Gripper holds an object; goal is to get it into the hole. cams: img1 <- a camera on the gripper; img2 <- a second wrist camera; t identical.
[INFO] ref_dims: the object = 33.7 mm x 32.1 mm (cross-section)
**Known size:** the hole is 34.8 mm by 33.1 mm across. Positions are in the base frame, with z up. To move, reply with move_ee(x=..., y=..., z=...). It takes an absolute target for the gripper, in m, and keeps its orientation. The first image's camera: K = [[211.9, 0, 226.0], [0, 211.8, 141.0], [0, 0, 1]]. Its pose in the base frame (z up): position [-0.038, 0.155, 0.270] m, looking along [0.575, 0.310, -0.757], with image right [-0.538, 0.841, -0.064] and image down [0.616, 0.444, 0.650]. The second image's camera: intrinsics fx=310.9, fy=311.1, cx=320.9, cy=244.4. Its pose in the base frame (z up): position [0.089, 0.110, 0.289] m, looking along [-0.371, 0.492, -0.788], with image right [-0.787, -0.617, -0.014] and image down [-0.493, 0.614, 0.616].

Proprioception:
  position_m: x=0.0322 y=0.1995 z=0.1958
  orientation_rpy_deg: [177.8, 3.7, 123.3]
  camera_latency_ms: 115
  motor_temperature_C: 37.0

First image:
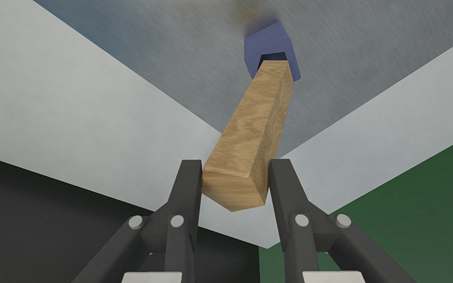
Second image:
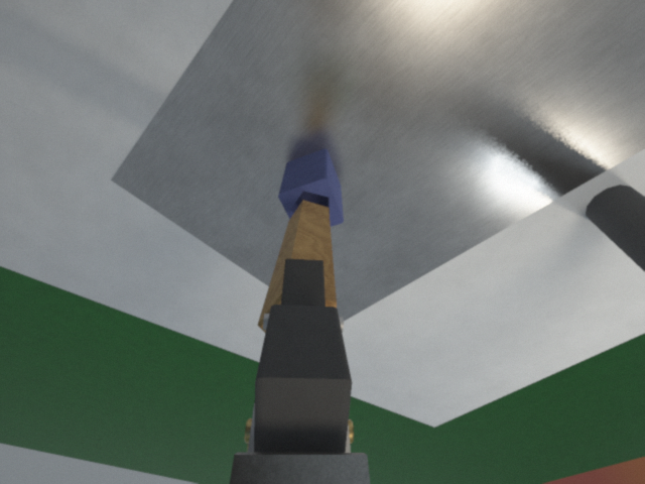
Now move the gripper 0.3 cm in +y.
move_ee(x=0.0322, y=0.2025, z=0.1958)
